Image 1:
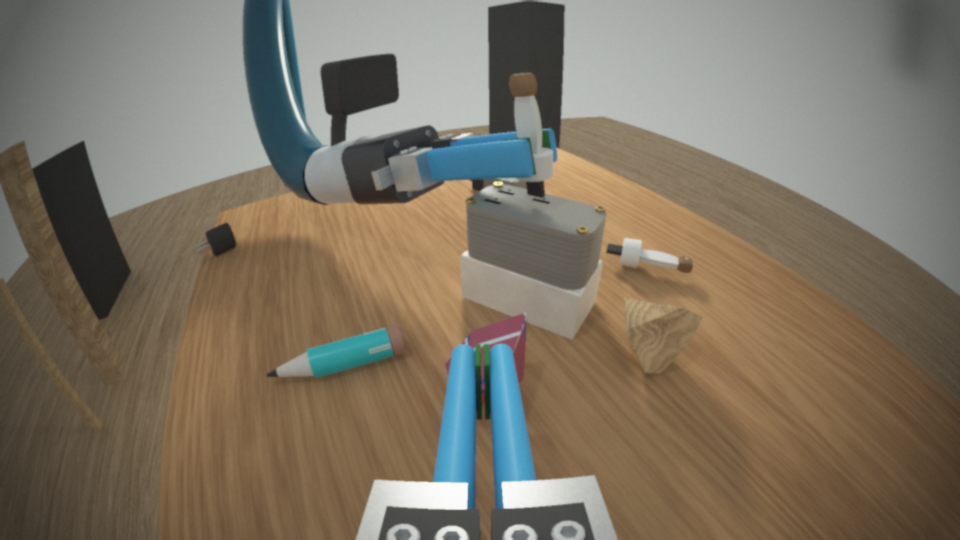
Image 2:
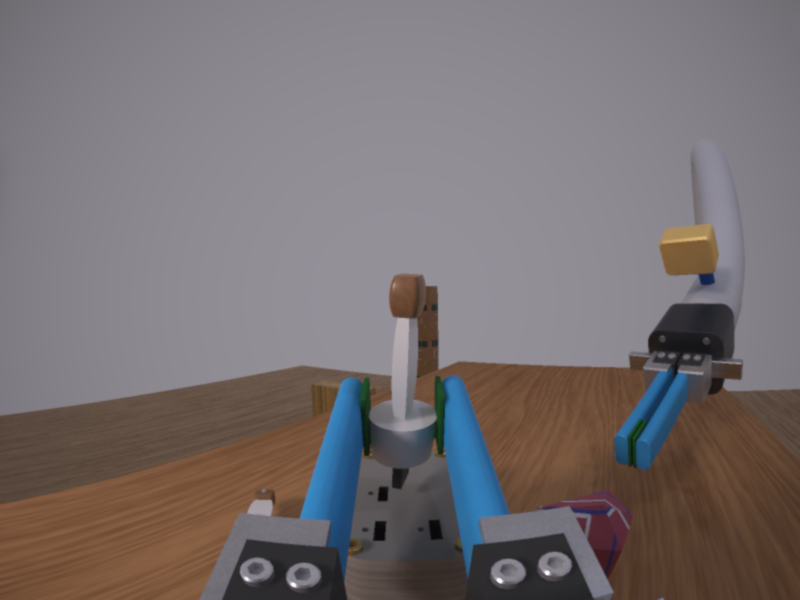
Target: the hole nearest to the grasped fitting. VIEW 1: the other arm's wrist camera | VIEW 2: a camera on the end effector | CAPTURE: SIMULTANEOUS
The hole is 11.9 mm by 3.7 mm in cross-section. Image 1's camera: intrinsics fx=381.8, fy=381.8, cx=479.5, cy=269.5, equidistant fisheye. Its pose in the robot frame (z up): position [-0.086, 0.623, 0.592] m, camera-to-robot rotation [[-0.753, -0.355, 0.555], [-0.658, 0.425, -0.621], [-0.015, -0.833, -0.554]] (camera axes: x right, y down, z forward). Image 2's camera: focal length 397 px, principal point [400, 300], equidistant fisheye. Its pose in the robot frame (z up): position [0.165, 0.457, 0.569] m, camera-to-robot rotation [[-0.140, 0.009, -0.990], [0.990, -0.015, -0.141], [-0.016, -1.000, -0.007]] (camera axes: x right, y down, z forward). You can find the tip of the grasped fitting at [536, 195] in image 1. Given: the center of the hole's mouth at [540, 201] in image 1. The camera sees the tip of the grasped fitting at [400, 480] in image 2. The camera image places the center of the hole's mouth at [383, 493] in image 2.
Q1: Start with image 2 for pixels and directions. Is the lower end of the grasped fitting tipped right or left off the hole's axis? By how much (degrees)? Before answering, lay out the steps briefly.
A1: Lower end at [400, 480]
50 mm back along its center line: [406, 351]
If it were straight, that would be at [398, 347]
The difference has a component of 7.0 px right
At about 3.0 px/mm, that's 7.0 / 3.0 = 2.3 mm
Its top leans asin(2.3 / 50) = 3° that way, so its lower end points left
So: Left, 3°

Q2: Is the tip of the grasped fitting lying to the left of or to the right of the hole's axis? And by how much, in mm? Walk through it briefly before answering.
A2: Lower end at [400, 480], hole at [383, 493]
Gap along the axis ≈ 5.9 mm
Pushed straight in, it lands at [400, 494]
Its miss has a component of 17.7 px right
Scale that way ≈ 2.69 px/mm
Offset = 17.7 / 2.69 = 6.6 mm
So: Right, 6.6 mm

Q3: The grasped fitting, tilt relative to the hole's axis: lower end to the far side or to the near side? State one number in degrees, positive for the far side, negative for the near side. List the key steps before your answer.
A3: If it were straight, the grasped fitting would be seen about 64° from end-on
It's seen about 56° from end-on
Its top leans 64 - 56 = 8° to the near side, so its lower end points to the far side
So: +8

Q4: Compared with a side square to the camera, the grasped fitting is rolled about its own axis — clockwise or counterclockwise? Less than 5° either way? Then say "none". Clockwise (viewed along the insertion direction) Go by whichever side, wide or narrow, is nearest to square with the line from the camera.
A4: Clockwise

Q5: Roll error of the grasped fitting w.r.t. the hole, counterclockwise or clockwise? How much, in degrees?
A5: Clockwise, 14°

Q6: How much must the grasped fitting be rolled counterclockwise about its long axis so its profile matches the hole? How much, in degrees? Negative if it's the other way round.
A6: +14

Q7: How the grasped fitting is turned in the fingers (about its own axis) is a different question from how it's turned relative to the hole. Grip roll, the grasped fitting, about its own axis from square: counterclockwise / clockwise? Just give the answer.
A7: Clockwise
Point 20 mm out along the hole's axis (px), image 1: [542, 171]
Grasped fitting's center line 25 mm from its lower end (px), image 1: [532, 156]
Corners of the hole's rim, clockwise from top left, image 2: [378, 486], [388, 486], [387, 501], [377, 501]
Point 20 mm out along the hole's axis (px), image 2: [381, 445]
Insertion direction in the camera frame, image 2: [0.02, 1.00, 0.01]
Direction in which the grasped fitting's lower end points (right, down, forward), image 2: [-0.04, 0.99, 0.14]
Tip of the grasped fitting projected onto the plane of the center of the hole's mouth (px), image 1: [535, 204]

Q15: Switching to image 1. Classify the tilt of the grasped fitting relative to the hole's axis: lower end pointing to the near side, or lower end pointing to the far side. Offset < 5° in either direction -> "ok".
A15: ok
